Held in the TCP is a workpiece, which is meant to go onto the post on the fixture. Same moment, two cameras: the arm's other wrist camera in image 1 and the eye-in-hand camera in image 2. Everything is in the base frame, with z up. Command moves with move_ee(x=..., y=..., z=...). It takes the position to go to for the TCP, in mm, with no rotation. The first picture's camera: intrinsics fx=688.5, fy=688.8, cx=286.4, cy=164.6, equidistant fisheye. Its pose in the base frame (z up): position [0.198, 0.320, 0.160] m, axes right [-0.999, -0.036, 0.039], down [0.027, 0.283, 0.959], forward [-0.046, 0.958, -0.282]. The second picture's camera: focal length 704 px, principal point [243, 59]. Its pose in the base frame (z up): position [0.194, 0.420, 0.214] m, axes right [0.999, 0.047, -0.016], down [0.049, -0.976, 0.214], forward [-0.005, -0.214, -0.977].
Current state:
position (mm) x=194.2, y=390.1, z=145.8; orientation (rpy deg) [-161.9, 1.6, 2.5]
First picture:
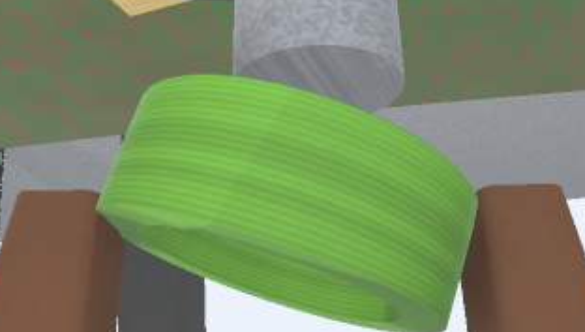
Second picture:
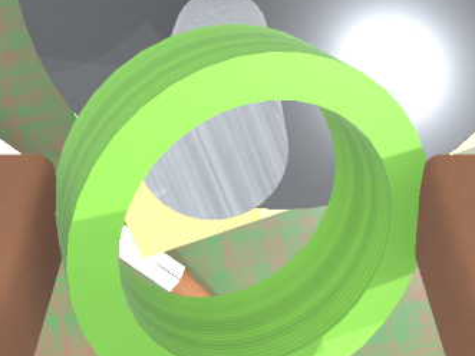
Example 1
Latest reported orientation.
[-161.9, 1.6, 2.5]
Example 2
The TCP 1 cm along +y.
move_ee(x=194.2, y=400.1, z=145.8)
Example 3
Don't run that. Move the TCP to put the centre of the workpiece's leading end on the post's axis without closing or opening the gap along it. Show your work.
Now at x=194.2, y=390.1, z=145.8
Move by x=-1.6, y=0.1, z=0.1
x: 194.2 - 1.6 = 192.6
y: 390.1 + 0.1 = 390.2
z: 145.8 + 0.1 = 145.9
Answer: move_ee(x=192.6, y=390.2, z=145.9)
